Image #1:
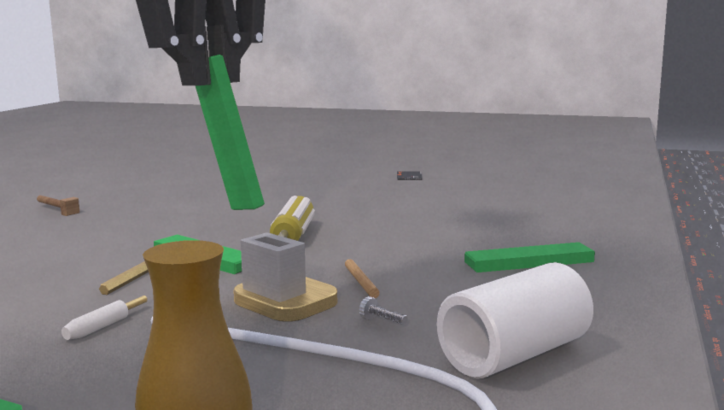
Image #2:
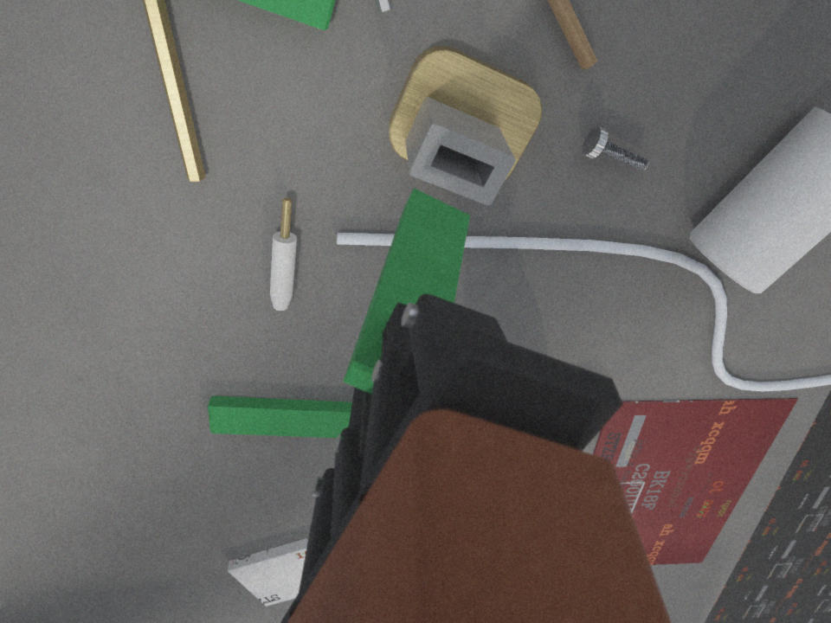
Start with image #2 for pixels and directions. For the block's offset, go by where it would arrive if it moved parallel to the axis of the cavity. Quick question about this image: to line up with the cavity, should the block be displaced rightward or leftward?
It should be displaced rightward.

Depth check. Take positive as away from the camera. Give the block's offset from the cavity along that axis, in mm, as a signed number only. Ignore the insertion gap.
+3

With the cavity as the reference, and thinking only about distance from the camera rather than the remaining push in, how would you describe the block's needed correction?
Closer to the camera

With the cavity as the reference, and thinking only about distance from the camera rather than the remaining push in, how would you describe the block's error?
Further from the camera than the target

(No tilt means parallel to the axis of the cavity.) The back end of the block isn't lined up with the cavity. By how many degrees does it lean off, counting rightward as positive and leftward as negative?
-14°

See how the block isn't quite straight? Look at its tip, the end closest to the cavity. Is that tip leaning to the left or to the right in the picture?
Right
